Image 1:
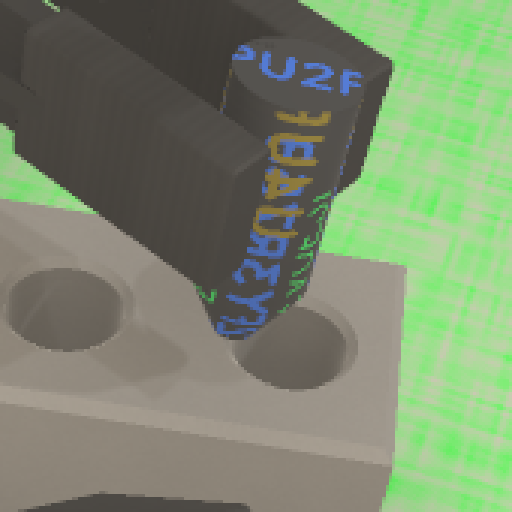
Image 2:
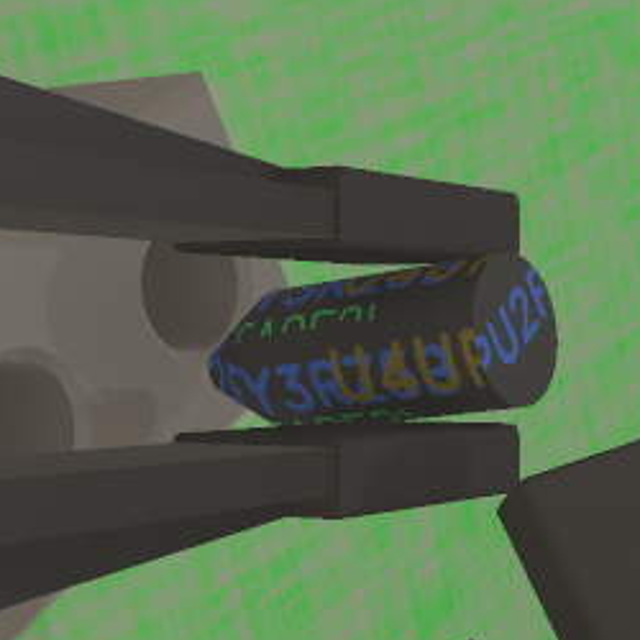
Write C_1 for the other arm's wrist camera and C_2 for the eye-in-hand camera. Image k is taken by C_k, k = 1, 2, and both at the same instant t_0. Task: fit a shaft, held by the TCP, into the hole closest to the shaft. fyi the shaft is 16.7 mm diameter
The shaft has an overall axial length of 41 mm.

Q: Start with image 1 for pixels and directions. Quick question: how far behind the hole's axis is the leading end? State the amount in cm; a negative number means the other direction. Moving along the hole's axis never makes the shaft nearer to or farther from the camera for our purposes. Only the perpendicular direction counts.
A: -0.70
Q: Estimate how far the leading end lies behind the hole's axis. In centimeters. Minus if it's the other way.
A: -0.70
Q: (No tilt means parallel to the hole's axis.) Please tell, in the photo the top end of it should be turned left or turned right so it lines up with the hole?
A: left
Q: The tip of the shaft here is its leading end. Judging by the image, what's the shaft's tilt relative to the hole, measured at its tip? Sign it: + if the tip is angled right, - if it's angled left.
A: -4°
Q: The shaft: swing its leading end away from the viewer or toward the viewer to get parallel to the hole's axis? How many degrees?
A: away, 5°
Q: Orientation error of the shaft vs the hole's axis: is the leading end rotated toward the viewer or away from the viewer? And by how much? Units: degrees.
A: toward, 5°
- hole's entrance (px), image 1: [290, 339]
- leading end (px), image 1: [232, 326]
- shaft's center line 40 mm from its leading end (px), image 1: [297, 81]
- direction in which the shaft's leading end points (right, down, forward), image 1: [-0.22, 0.78, 0.59]
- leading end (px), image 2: [225, 369]
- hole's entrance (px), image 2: [198, 285]
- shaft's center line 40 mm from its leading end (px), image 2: [508, 330]
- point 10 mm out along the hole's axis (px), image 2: [261, 283]
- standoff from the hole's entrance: 0.74 cm
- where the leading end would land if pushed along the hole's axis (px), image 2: [179, 369]
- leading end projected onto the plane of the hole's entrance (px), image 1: [226, 364]
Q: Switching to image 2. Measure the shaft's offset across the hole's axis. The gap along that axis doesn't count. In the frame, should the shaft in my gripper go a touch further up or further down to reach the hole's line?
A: up
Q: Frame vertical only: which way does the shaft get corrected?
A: Toward the top
